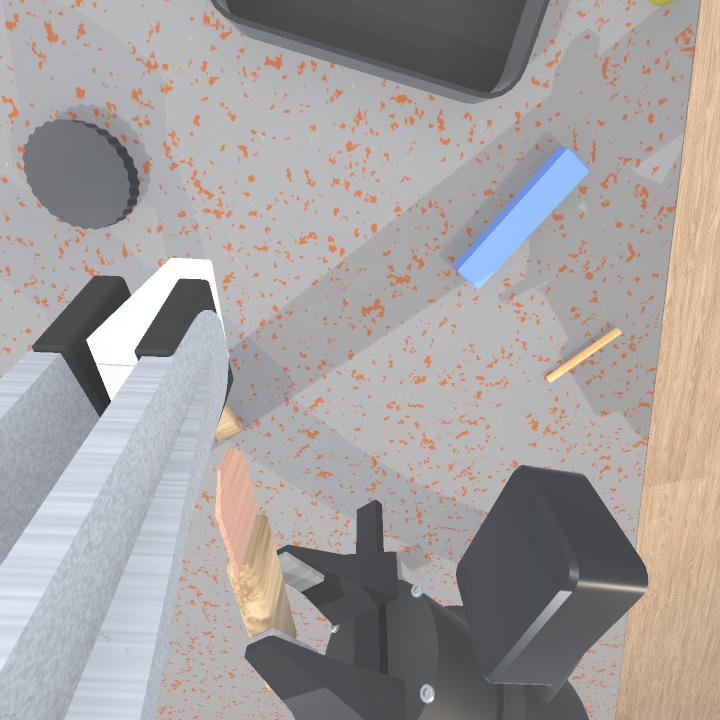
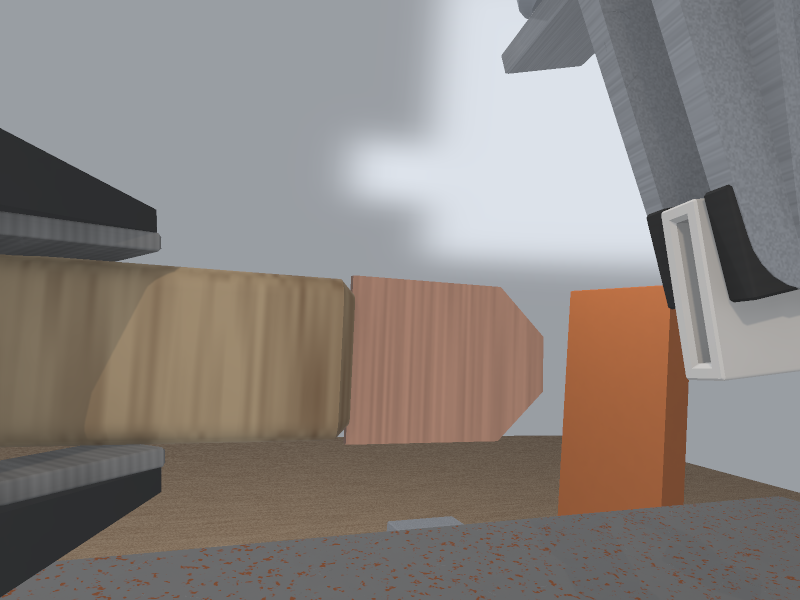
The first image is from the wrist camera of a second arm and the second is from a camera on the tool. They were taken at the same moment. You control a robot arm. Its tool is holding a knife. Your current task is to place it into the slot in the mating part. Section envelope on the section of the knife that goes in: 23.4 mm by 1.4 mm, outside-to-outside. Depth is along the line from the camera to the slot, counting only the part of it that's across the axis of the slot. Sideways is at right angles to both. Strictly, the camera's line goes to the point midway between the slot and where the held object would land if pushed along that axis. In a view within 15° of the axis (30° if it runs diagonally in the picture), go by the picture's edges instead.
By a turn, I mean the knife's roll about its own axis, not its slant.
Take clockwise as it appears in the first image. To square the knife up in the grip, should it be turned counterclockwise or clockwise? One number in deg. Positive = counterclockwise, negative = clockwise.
-0.6
